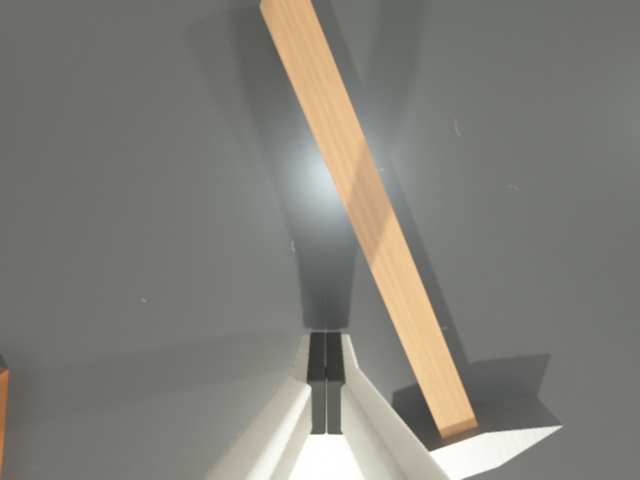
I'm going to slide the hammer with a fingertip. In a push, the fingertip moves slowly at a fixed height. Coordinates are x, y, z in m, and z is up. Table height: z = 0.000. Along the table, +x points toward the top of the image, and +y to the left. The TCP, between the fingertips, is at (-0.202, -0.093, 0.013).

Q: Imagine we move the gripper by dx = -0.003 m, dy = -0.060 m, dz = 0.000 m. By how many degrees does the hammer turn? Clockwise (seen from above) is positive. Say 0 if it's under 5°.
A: 32

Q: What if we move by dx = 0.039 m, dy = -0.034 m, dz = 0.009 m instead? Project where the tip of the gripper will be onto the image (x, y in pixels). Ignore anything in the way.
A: (407, 280)

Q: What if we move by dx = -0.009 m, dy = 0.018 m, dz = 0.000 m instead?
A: (287, 371)
